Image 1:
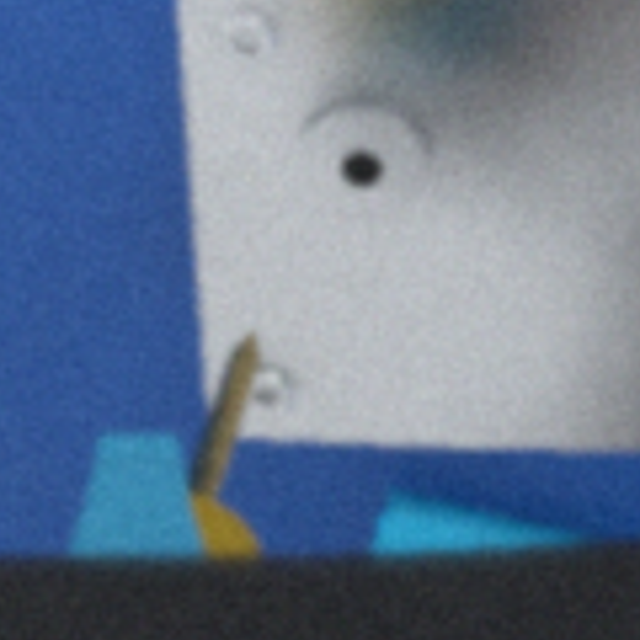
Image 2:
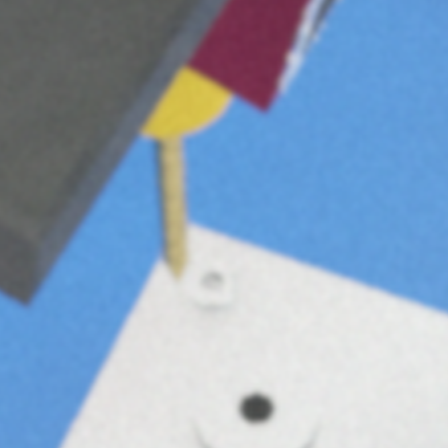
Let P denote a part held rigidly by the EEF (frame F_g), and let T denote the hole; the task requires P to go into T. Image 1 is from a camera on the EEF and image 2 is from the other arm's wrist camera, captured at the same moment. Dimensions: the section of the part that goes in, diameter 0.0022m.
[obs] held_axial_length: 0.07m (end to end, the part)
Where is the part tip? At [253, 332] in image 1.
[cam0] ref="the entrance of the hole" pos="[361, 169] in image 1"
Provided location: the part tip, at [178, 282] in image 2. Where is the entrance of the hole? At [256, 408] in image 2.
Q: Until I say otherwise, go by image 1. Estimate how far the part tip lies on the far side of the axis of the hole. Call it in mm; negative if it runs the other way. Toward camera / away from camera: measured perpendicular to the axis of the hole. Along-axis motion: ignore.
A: 4.0
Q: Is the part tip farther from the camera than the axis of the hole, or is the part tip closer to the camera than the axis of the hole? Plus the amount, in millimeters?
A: 4.0 mm farther
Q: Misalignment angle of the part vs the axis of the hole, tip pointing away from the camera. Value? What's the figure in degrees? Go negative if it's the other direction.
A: 0
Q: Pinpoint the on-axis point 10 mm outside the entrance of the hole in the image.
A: [345, 232]
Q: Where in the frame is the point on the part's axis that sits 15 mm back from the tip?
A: [211, 459]
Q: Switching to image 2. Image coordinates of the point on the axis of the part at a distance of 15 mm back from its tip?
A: [169, 163]
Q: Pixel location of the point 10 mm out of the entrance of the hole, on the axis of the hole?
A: [255, 345]
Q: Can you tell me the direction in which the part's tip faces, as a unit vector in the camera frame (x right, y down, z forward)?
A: [-0.02, 0.40, 0.92]
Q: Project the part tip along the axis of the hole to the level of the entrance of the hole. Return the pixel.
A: [187, 413]
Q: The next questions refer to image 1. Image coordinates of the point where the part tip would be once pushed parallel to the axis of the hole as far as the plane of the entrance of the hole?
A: [297, 197]
